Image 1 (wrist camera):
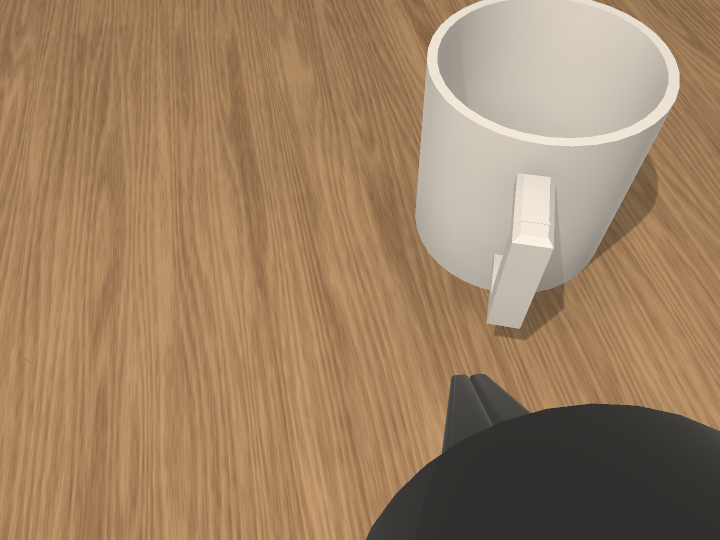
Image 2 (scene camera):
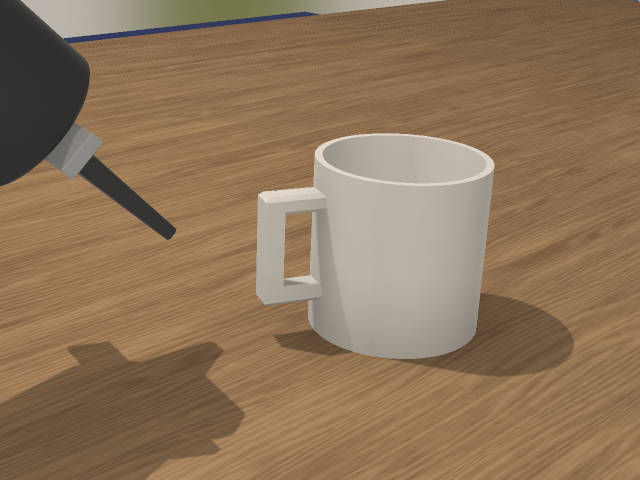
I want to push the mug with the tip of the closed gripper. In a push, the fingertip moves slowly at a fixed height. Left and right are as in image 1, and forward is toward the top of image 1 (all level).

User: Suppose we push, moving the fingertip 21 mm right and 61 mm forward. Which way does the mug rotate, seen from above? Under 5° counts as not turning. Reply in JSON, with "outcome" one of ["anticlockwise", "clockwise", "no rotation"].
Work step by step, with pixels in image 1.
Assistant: The push goes from (468, 383) to (511, 215).
In image 1, it goes mostly up.
The center of mass is at (520, 173). Projected to the push's height, it's at (529, 139).
The push's line passes through the center of mass.
Pushing up, through the center of mass, slides it with almost no turn.
Answer: {"outcome": "no rotation"}
